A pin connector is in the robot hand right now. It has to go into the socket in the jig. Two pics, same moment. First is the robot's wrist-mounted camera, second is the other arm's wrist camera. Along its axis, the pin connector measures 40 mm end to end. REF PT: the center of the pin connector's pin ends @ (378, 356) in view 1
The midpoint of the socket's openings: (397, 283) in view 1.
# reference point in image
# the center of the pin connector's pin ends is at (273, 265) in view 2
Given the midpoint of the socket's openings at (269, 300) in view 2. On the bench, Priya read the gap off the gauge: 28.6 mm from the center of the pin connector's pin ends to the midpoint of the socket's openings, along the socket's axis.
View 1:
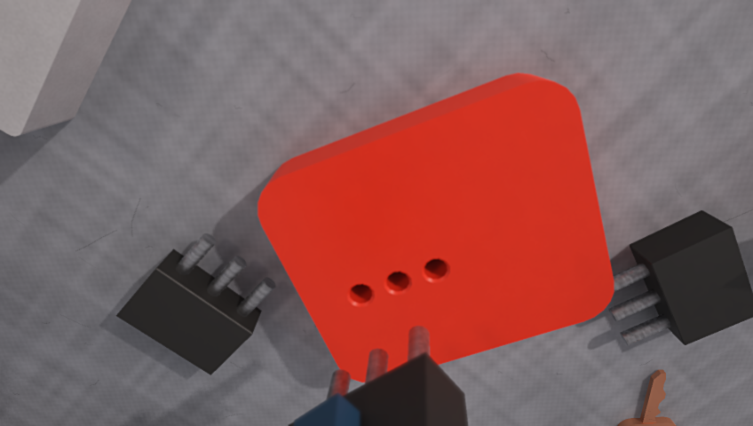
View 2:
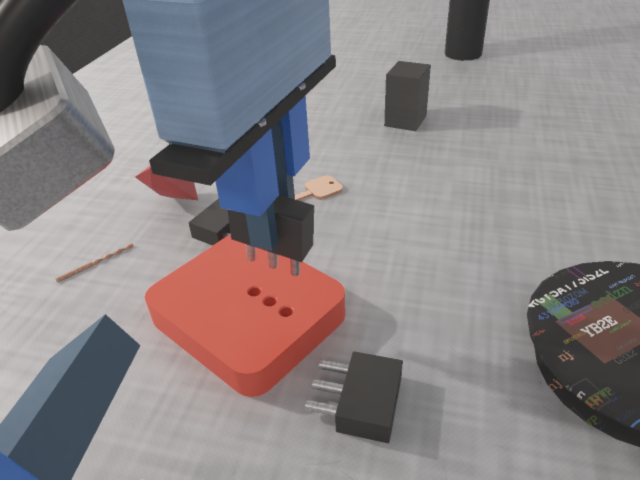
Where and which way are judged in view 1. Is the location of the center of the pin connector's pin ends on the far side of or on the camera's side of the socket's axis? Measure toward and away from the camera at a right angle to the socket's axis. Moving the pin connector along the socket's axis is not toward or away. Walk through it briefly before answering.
View 1: leading end at (378, 356), socket at (397, 283)
View 2: leading end at (273, 265), socket at (269, 300)
Let g be the gap along the axis, d the offset away from view 1's camera, and s the offset to the right in view 1
s ≈ -6.1 mm
In view 1 it looks 17.0 mm out along the axis: 0.54 g + 0.84 d + 0.04 s = 17.0
In view 2 it looks 4.1 mm across the axis (right is positive): 0.93 d - 0.36 s = 4.1
Solving: g = 28.7 mm, d = 2.0 mm
=> far side
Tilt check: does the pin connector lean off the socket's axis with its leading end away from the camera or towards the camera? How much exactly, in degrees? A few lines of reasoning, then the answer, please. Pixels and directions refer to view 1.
If it were straight, the pin connector would be seen about 42° from end-on
It's seen about 44° from end-on
Its rear end leans 44 - 42 = 2° away from the camera, so its leading end points towards the camera
=> 2° towards
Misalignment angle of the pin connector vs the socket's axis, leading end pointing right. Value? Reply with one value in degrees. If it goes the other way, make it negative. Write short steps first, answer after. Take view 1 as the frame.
Leading end at (378, 356)
10 mm back along its center line: (374, 388)
If it were straight, that would be at (379, 387)
The difference has a component of 4.4 px left
At about 4.53 px/mm, that's 4.4 / 4.53 = 1.0 mm
Its rear end leans asin(1.0 / 10) = 6° that way, so its leading end points right
=> 6
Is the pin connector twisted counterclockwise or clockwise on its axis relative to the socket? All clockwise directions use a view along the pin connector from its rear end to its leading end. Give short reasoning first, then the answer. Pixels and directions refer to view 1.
Across its leading end, its midline runs from (335, 380) to (426, 329)
Matched to the socket, that would run from (325, 368) to (435, 342)
So it's rolled about 18° counterclockwise
=> counterclockwise
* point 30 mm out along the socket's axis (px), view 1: (404, 352)
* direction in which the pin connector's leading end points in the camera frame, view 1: [0.09, -0.42, 0.90]
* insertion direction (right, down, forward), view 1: [0.00, -0.40, 0.92]
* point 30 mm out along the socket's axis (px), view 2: (263, 258)
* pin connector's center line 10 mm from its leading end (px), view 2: (272, 250)
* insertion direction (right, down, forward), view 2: [0.04, 0.78, 0.62]
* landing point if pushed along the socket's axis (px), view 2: (278, 306)
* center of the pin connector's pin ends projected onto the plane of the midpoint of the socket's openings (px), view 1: (378, 289)
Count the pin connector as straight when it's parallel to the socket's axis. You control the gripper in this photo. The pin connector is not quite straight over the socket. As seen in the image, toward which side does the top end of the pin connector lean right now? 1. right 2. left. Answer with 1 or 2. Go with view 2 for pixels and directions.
1
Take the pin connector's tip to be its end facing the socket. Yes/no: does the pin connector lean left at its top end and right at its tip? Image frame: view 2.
no
